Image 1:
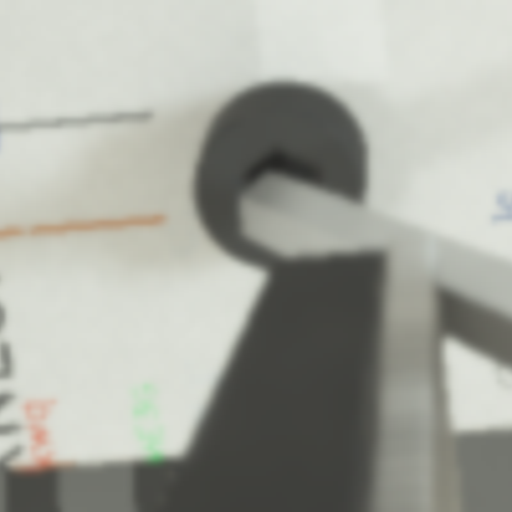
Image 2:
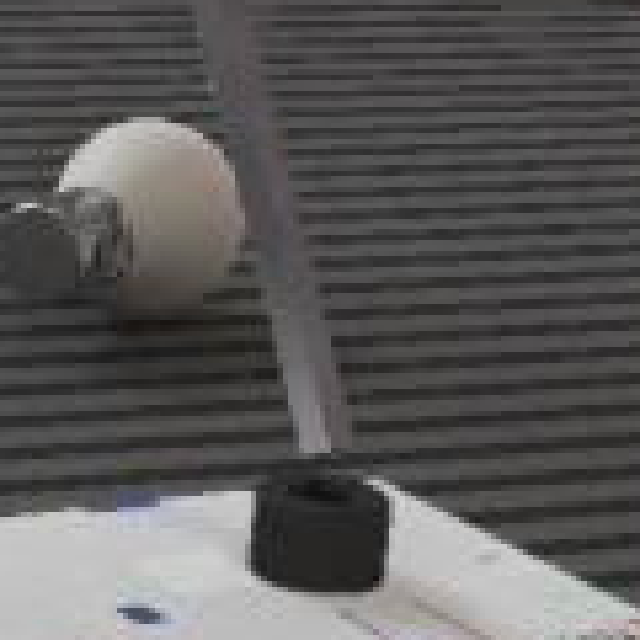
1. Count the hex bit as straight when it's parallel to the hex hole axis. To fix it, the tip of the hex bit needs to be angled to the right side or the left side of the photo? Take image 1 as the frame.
It needs to be angled to the right side.
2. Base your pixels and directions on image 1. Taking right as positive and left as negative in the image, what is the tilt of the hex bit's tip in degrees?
-11°
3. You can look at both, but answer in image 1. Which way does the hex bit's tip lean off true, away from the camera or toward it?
Away
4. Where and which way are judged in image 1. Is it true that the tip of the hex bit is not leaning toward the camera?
Yes
